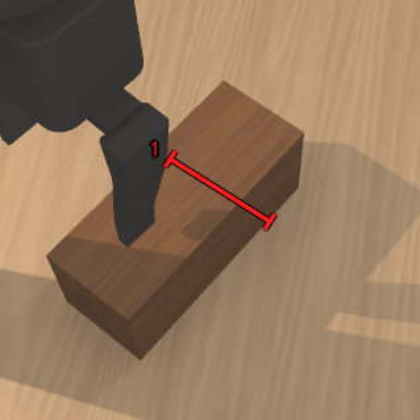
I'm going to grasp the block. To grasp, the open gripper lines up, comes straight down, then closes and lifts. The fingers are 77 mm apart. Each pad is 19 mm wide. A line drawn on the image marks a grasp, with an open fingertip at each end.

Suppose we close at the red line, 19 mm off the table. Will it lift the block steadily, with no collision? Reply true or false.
true
